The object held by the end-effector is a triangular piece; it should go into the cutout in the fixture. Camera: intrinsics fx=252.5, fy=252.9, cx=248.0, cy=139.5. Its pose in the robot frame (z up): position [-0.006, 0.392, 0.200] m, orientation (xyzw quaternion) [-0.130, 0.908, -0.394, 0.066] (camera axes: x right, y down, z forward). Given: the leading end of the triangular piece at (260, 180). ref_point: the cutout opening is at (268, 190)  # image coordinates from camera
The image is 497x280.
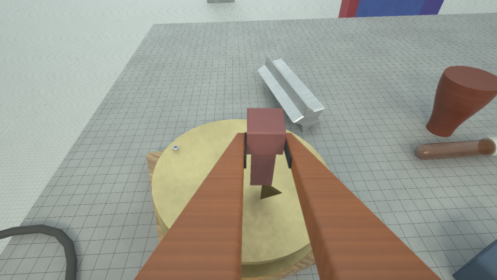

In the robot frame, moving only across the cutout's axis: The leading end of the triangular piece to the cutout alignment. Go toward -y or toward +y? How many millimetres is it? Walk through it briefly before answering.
Move to the right ≈ 7.5 mm, along [-0.99, -0.09, -0.09]
Move further from the camera ≈ -1.1 mm, along [0.09, -0.99, -0.06]
y: 7.5 × -0.09 + -1.1 × -0.99 = 0.4 mm
Answer: 0.4 mm +y

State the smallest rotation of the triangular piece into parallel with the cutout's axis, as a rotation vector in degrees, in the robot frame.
[8, -2, 1]

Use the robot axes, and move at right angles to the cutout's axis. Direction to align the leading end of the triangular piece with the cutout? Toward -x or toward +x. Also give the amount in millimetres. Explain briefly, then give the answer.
Move to the right ≈ 7.5 mm, along [-0.99, -0.09, -0.09]
Move further from the camera ≈ -1.1 mm, along [0.09, -0.99, -0.06]
x: 7.5 × -0.99 + -1.1 × 0.09 = -7.5 mm
Answer: 7.5 mm -x

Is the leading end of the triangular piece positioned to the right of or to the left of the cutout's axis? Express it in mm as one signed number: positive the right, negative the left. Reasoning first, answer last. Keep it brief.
Tip at (260, 180), cutout at (268, 190)
Gap along the axis ≈ 8.7 mm
Pushed straight in, it lands at (259, 187)
Its miss has a component of 9.5 px to the left
Scale that way ≈ 1.27 px/mm
Offset = 9.5 / 1.27 = 7.5 mm
Answer: -7.5

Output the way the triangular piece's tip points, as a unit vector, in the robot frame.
[0.05, -0.07, -1.00]

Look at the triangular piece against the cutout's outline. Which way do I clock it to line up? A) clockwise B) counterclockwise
B

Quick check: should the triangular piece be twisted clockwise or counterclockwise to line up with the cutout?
counterclockwise

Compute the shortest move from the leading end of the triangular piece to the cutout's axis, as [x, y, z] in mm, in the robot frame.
[-7.5, 0.4, -0.6]

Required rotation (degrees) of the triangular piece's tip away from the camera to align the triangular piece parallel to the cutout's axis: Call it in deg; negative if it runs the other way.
-8

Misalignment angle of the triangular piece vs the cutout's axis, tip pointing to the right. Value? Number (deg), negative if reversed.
3

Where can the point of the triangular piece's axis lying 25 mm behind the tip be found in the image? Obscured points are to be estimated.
(262, 160)

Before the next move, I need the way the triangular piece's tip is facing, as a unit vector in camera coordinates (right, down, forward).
[-0.01, 0.68, 0.74]

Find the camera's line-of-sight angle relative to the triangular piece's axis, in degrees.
34

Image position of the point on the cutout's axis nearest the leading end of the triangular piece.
(270, 183)

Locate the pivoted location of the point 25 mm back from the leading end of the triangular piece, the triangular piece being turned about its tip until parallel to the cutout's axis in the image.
(264, 157)

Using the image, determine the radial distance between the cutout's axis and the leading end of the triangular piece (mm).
7.5
